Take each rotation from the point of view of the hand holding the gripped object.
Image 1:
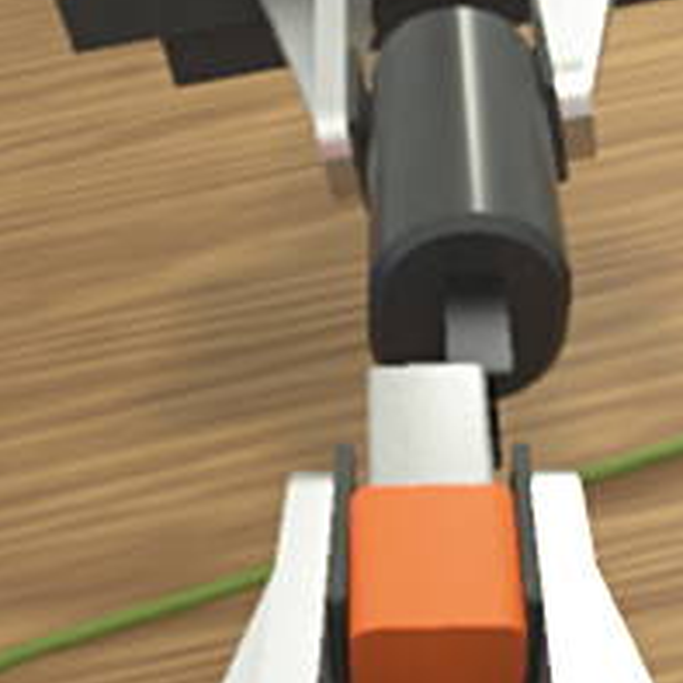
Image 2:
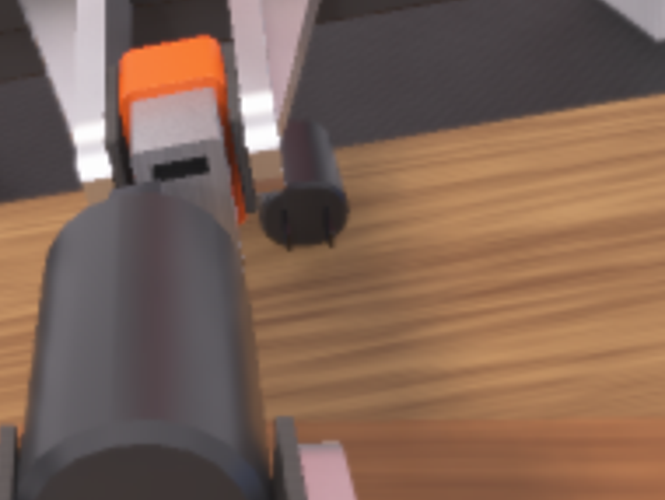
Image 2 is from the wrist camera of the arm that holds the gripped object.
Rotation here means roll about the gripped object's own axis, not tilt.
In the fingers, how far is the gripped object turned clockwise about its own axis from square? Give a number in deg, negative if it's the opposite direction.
-12.1
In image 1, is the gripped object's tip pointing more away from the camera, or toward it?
toward
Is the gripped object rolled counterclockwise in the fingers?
yes
